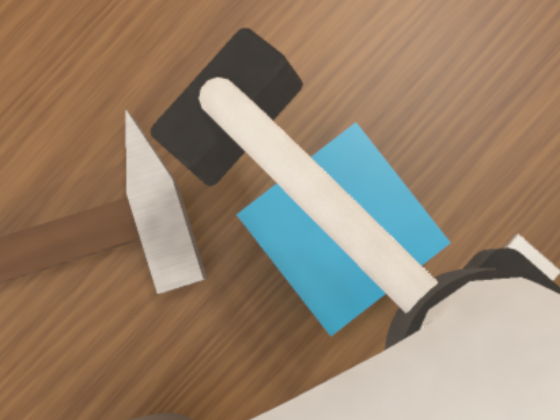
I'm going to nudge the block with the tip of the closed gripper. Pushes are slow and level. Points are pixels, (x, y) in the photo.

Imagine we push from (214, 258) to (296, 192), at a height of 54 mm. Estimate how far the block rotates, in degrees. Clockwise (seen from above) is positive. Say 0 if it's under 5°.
26
